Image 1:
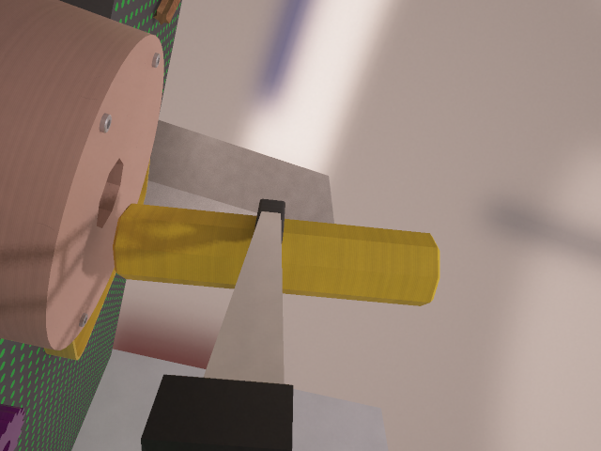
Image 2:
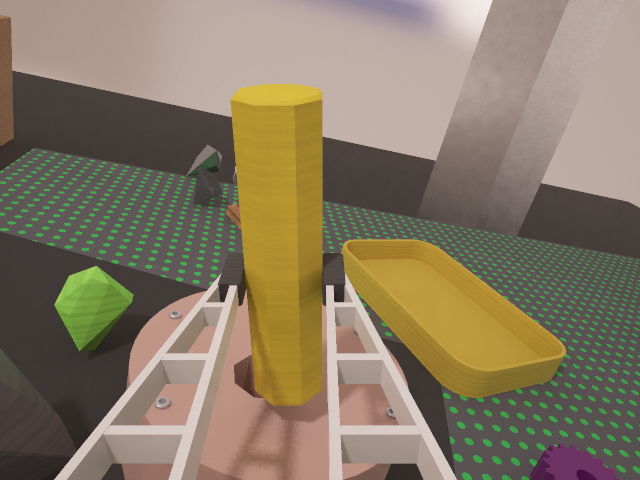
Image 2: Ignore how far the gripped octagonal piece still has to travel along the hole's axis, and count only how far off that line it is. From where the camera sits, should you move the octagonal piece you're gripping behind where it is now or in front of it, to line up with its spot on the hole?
Behind
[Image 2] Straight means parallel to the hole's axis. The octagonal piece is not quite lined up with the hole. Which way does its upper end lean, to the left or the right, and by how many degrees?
To the left, 13°
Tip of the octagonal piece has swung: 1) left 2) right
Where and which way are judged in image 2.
2
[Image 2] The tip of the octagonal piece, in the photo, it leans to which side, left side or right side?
right
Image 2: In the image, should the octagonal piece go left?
Yes
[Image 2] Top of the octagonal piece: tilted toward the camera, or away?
Toward
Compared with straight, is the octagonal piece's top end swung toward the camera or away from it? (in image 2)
The top end is swung toward the camera.
